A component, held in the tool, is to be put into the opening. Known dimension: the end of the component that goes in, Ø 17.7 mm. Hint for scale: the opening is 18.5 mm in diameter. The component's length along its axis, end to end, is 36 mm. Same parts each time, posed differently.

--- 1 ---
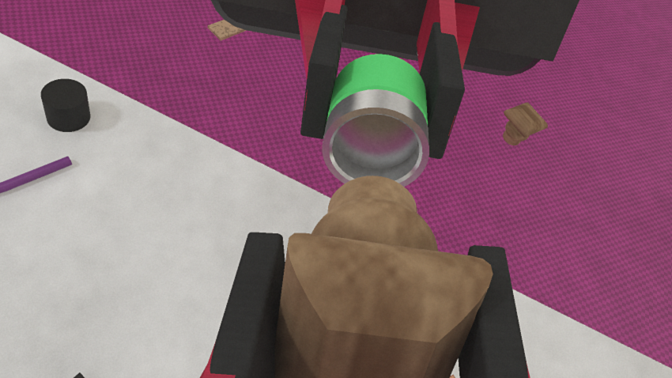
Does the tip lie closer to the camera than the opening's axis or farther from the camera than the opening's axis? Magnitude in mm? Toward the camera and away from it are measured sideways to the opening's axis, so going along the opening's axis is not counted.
Farther, 6 mm

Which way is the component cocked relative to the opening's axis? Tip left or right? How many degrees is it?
Left, 2 degrees
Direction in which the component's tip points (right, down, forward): [0.02, -0.56, 0.83]

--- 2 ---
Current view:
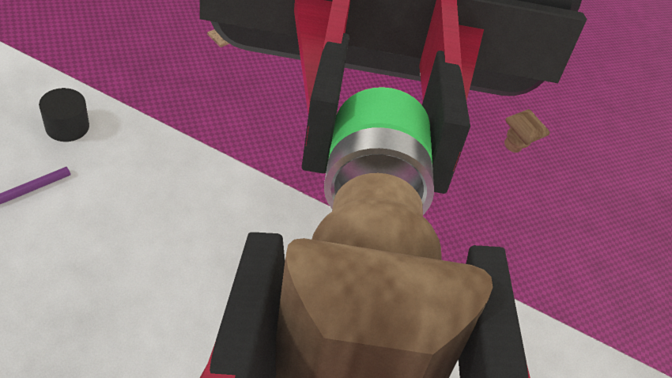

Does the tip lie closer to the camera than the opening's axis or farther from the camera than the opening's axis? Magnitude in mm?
0 mm

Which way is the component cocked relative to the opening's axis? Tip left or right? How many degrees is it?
0 degrees
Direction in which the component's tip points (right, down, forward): [0.06, -0.61, 0.79]

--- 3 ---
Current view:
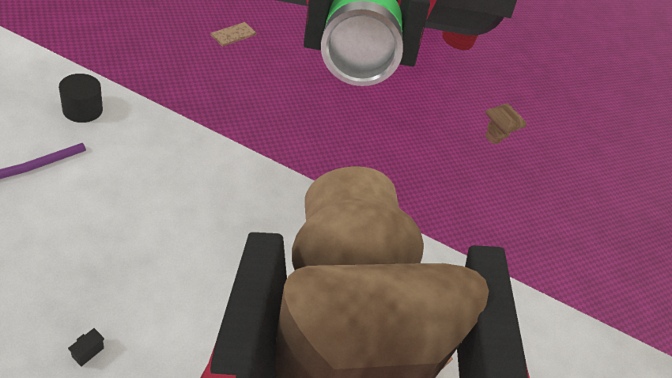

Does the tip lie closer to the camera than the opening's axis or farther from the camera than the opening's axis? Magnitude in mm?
Farther, 6 mm

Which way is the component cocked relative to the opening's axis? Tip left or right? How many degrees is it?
Left, 11 degrees
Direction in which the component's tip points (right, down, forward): [-0.12, -0.75, 0.65]

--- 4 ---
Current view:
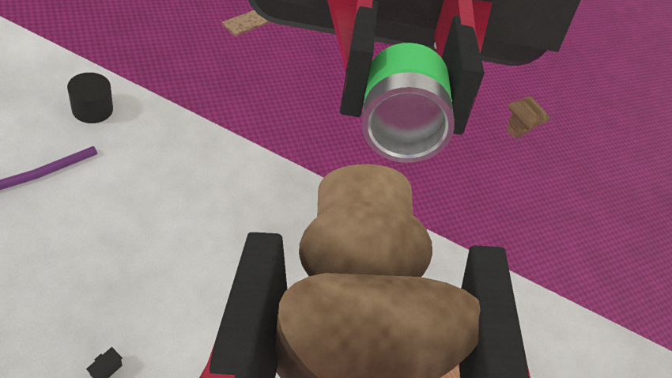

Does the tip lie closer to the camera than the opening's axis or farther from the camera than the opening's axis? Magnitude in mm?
Closer, 8 mm

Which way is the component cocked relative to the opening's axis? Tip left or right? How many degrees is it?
Left, 4 degrees
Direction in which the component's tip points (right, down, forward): [-0.01, -0.85, 0.53]

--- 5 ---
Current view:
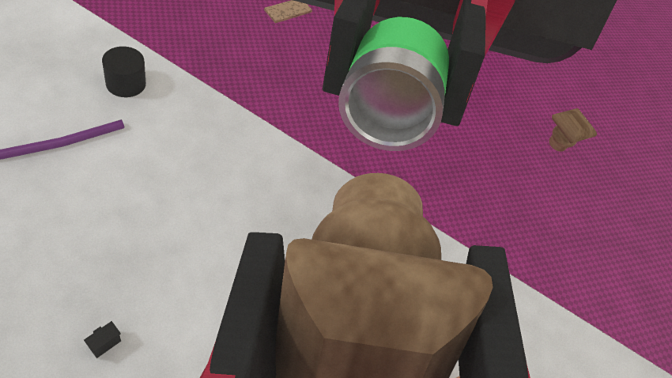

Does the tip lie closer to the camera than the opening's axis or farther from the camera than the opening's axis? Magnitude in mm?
Farther, 10 mm

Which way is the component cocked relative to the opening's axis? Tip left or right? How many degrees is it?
Left, 7 degrees
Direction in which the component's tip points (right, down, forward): [0.06, -0.61, 0.79]

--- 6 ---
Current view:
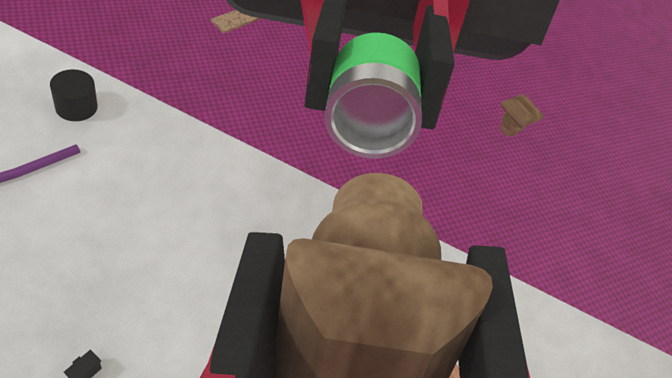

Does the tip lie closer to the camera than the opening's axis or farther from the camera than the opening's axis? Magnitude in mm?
Farther, 3 mm

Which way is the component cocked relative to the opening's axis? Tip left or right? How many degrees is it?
0 degrees
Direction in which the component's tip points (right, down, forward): [0.06, -0.61, 0.79]

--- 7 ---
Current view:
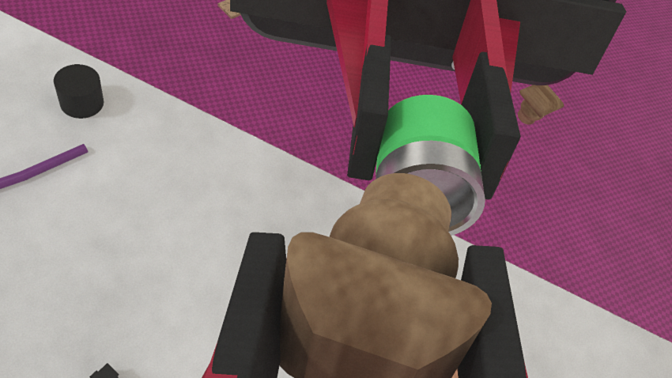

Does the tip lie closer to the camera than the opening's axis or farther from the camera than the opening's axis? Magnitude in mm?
Closer, 4 mm

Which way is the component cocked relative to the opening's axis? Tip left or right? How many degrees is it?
Right, 12 degrees
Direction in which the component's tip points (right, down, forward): [0.27, -0.63, 0.73]

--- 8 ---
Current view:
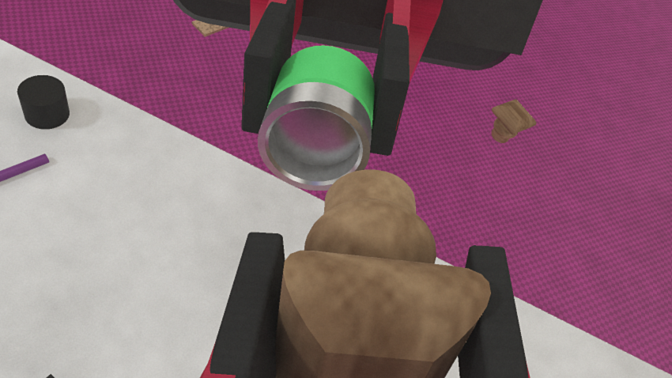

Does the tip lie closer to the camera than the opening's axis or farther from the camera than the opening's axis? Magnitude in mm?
Farther, 6 mm

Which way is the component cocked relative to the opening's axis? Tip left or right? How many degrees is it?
Left, 3 degrees
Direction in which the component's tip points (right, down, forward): [0.01, -0.68, 0.73]
